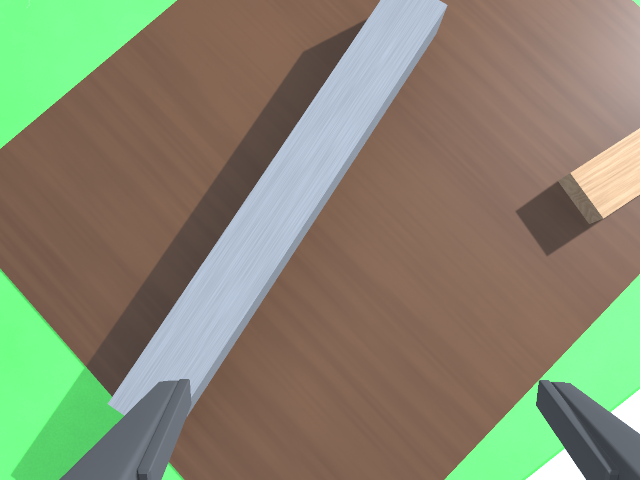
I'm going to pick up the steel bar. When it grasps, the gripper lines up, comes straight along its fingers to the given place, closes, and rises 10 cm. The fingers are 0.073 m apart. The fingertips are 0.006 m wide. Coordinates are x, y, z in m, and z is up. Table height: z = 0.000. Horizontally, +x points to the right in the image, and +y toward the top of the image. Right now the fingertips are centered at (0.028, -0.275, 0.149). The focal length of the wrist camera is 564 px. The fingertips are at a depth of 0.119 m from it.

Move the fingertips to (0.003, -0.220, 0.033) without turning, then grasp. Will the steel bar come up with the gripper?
No
